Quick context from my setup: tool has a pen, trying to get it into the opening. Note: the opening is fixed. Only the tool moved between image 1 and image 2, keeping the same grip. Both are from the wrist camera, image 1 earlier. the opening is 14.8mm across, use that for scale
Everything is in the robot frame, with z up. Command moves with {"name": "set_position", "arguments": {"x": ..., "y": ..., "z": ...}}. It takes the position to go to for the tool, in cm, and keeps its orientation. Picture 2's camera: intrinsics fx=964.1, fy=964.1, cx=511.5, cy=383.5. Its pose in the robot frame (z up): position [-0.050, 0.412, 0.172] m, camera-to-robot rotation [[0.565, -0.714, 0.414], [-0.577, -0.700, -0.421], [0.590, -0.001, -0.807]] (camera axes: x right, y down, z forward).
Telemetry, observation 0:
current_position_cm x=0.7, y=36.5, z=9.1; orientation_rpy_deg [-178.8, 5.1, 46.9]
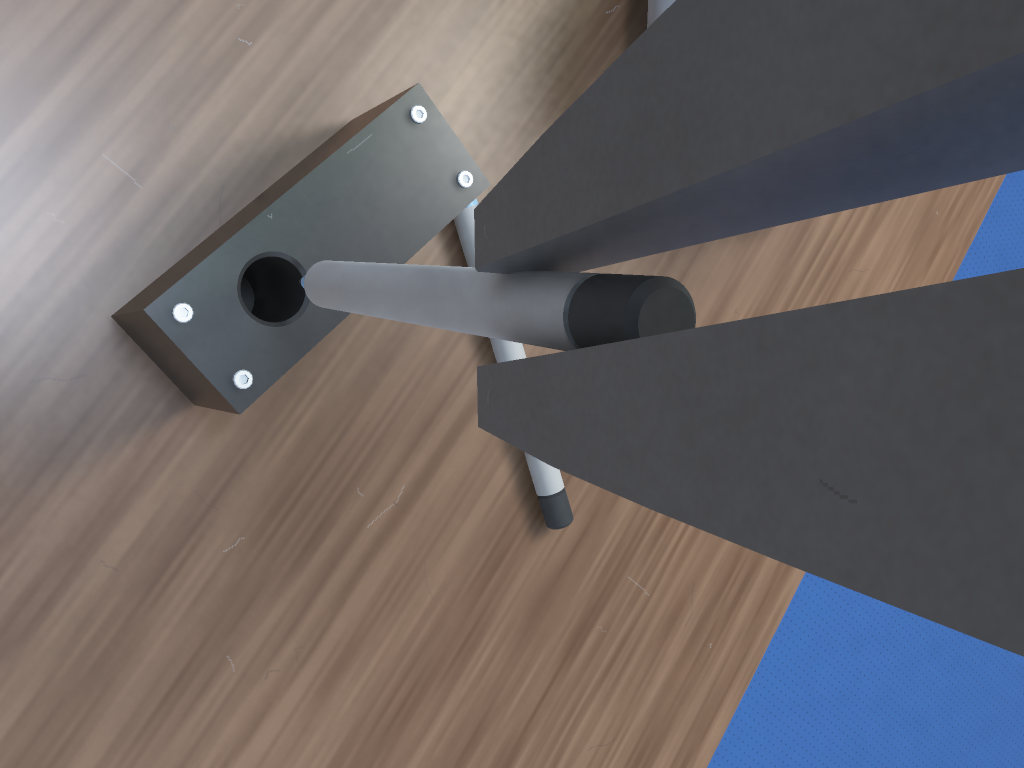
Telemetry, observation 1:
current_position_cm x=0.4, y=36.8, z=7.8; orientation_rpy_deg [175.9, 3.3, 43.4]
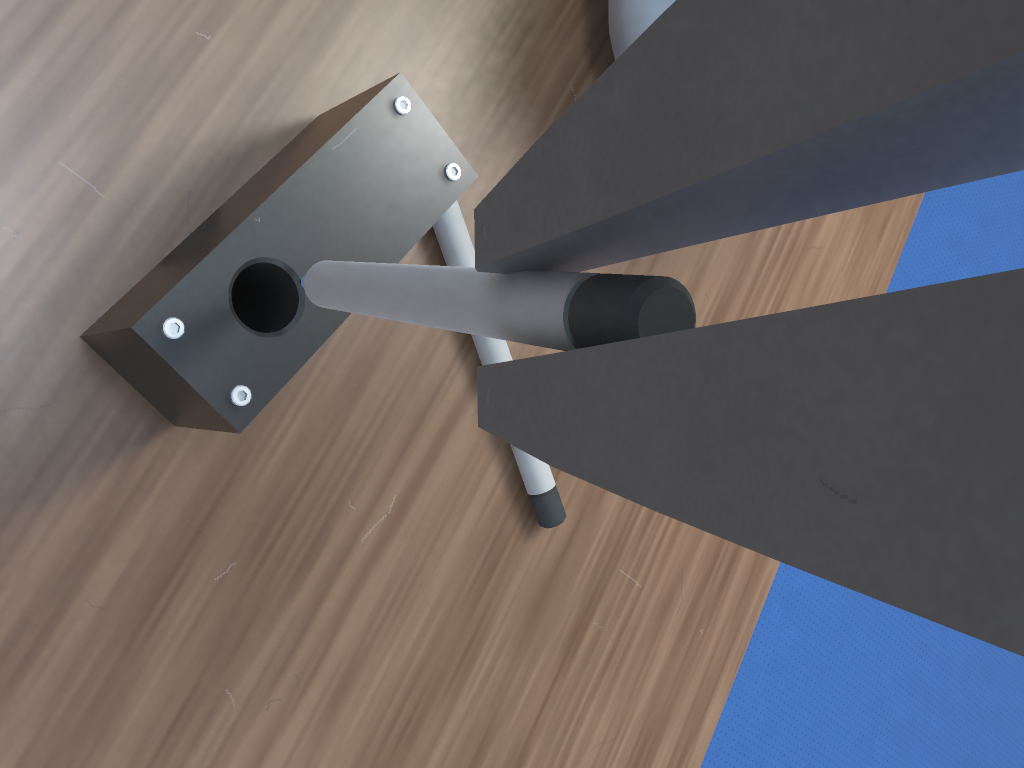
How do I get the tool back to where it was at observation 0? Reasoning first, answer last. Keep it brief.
Now at x=0.4, y=36.8, z=7.8
Move by x=0.3, y=-0.3, z=1.3
x: 0.4 + 0.3 = 0.7
y: 36.8 - 0.3 = 36.5
z: 7.8 + 1.3 = 9.1
=> {"name": "set_position", "arguments": {"x": 0.7, "y": 36.5, "z": 9.1}}
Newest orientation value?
[175.9, 3.3, 43.4]
